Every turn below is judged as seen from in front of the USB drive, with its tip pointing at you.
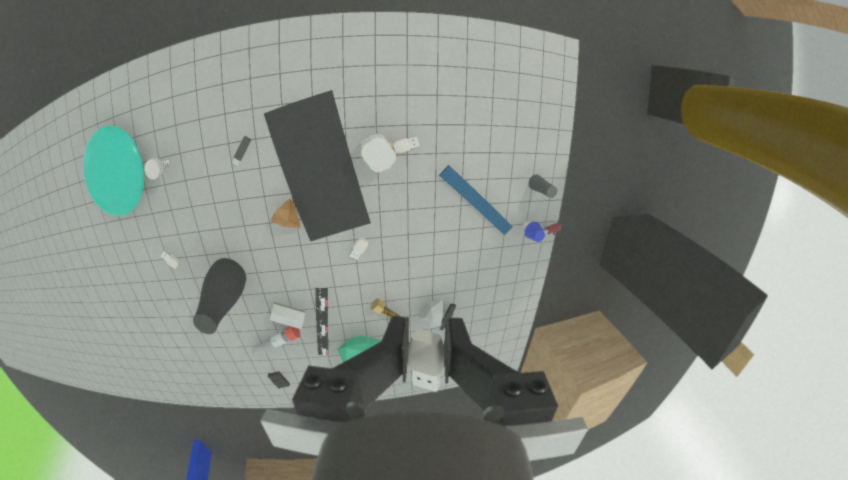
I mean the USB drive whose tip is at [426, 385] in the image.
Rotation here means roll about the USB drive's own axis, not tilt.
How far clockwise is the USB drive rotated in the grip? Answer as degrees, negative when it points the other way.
-22.5
